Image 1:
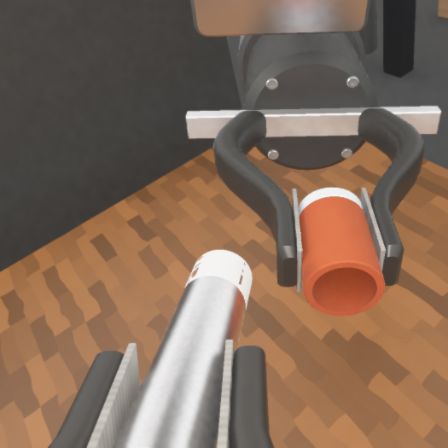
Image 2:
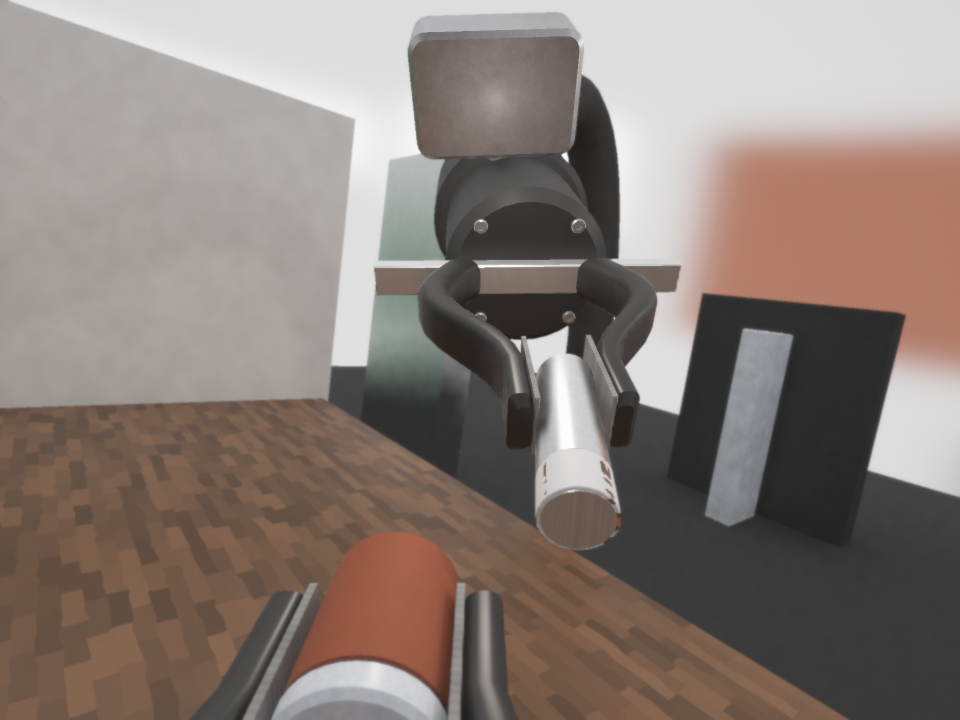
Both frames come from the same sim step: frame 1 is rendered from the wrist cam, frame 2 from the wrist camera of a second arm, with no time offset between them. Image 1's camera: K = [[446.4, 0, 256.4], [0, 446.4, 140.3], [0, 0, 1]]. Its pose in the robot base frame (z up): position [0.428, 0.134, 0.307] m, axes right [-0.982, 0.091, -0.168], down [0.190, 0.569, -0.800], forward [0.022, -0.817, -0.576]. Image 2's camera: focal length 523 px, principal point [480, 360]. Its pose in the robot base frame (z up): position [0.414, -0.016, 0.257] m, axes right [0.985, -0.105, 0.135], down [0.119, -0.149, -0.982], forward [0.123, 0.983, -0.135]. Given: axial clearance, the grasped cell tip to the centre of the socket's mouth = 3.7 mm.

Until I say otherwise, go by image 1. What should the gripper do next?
Swing the grasped cell's tail end 5° right and 14° away from the camera, pivoting on its tip. Move the grasped cell 29.9 mm right and 11.1 mm away from the camera. Then push it straight in.
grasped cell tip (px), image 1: [222, 275]
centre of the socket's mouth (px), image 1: [344, 290]
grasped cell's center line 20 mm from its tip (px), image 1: [203, 333]
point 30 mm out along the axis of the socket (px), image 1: [367, 410]
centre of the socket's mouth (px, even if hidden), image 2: [397, 586]
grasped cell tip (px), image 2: [578, 520]
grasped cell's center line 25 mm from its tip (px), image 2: [569, 435]
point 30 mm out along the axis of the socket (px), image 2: [417, 499]
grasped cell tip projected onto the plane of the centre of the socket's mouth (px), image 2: [582, 532]
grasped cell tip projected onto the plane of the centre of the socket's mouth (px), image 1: [224, 263]
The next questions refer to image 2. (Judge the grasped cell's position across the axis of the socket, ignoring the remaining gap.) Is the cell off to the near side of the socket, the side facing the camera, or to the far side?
near
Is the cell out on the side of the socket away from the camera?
No
